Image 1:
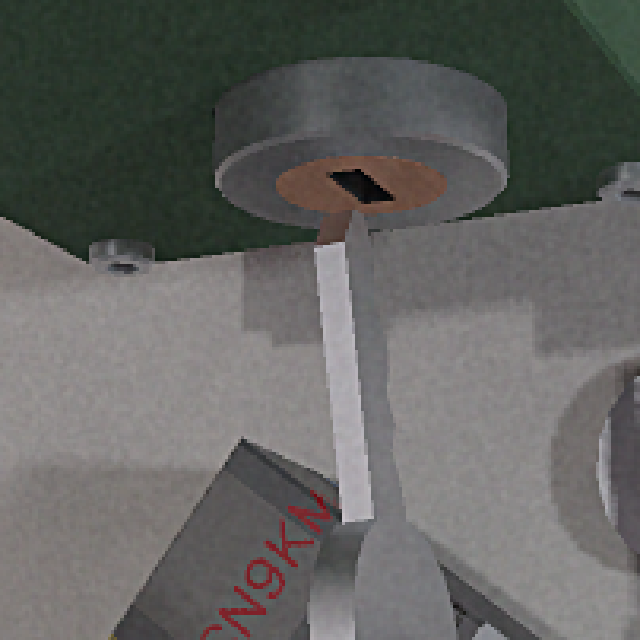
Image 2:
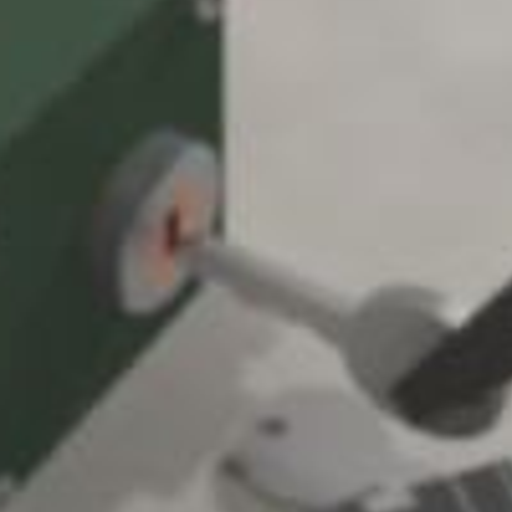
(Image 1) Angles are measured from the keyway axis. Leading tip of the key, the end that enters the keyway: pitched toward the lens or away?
Toward the lens
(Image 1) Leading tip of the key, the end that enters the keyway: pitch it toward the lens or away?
Away
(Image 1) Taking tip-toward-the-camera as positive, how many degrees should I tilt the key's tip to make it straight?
-3 degrees
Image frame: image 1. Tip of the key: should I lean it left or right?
Right.
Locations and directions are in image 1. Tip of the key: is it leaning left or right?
Left.
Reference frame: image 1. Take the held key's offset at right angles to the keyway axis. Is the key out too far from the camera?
Yes
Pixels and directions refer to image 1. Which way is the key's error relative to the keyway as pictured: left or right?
Left
